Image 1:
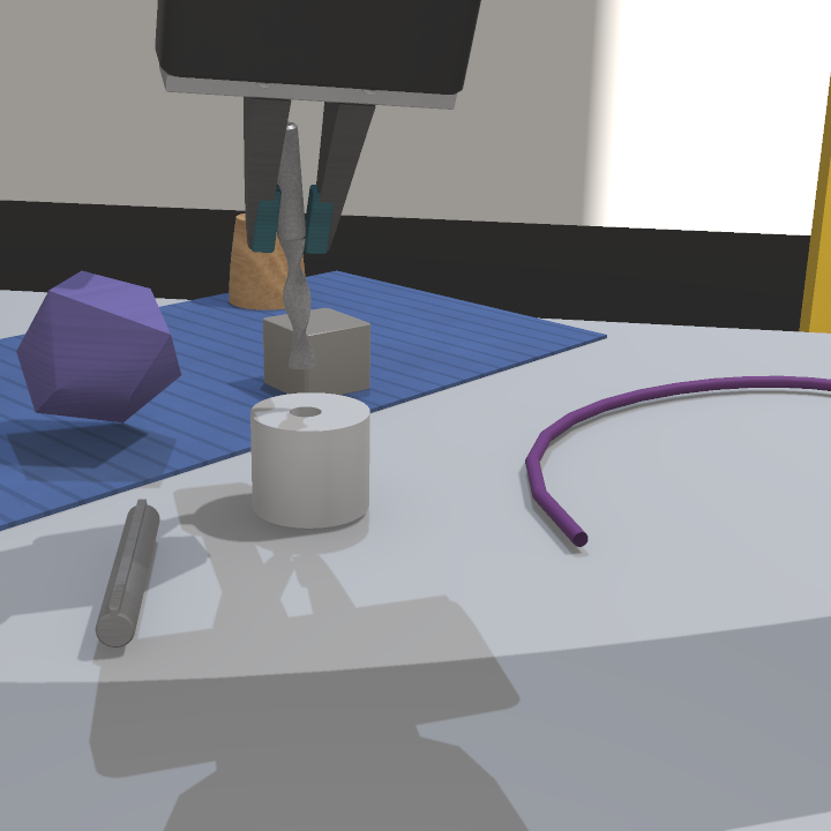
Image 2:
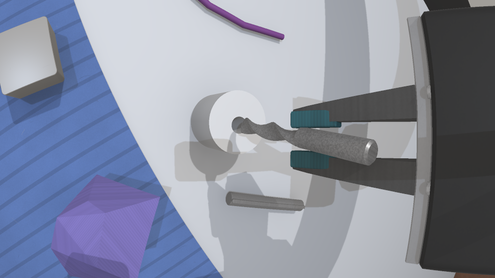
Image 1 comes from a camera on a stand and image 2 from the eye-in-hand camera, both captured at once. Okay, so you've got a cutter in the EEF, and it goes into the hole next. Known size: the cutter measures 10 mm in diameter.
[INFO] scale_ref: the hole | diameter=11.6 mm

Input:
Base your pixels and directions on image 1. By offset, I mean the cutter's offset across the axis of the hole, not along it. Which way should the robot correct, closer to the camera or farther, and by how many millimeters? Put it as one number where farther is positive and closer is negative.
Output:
-4.7 mm

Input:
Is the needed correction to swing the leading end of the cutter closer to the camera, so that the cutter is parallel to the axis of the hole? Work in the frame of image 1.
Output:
yes

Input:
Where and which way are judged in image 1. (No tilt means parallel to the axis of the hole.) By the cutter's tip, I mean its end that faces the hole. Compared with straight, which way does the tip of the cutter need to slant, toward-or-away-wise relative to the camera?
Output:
Toward the camera

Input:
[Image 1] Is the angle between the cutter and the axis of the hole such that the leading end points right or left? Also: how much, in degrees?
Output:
4° right

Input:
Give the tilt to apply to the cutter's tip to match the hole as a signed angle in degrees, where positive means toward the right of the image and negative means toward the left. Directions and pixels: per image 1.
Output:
-4°

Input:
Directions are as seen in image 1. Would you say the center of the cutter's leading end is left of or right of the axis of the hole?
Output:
left

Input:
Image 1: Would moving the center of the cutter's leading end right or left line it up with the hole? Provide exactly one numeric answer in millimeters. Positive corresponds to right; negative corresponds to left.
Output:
1.0
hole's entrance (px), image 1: (305, 411)
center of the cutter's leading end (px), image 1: (302, 366)
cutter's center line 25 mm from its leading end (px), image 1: (297, 301)
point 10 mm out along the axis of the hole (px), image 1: (305, 385)
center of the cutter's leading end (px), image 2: (244, 125)
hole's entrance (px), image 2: (239, 125)
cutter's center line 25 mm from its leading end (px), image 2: (270, 130)
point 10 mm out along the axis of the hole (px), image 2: (246, 125)
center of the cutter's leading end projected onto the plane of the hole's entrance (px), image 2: (232, 124)
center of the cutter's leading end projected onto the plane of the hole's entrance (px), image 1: (302, 407)
